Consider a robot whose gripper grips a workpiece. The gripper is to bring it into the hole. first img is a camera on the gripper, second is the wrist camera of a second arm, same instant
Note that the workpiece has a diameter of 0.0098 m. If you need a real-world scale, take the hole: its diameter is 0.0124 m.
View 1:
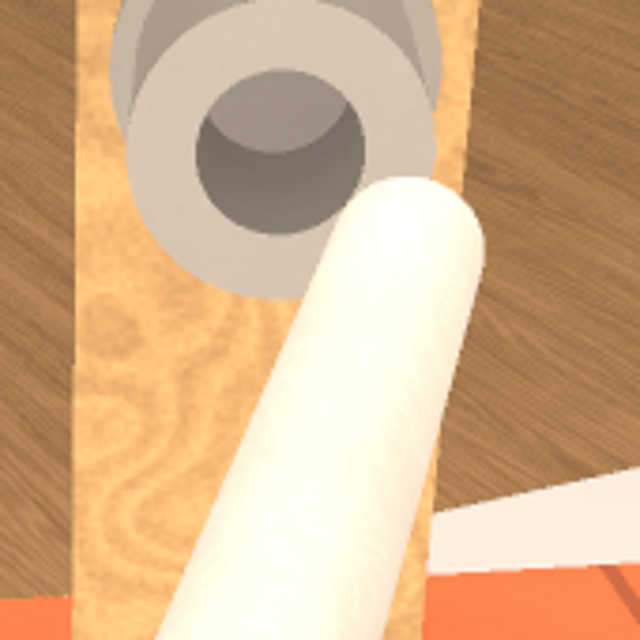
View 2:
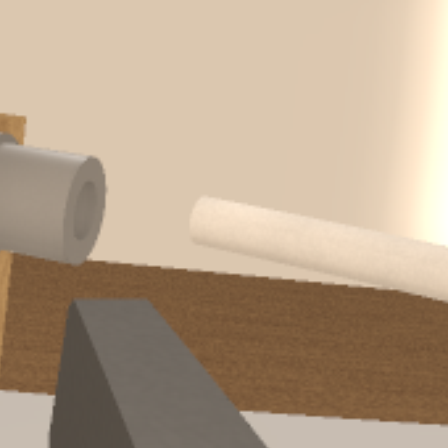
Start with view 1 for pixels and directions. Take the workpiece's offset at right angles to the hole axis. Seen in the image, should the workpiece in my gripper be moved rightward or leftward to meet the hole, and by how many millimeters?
Leftward, 8 mm
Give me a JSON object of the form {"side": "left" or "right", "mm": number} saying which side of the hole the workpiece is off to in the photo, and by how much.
{"side": "right", "mm": 8}
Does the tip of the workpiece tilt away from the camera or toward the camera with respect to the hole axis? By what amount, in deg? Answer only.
2 degrees away
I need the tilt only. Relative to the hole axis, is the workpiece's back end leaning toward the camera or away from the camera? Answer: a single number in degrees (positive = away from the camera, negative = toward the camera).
-2
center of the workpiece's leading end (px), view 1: [407, 251]
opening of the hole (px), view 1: [280, 153]
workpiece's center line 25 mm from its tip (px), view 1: [354, 401]
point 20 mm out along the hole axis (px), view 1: [287, 250]
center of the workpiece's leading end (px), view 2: [200, 220]
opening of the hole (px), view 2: [85, 210]
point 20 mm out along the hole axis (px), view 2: [177, 227]
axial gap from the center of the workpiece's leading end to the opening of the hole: 22 mm
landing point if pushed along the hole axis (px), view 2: [99, 202]
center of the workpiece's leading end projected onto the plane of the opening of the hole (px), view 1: [387, 141]
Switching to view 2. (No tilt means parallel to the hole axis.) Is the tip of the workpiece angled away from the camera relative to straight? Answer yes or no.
yes
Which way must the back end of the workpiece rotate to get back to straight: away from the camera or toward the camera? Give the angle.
Away from the camera, 10°
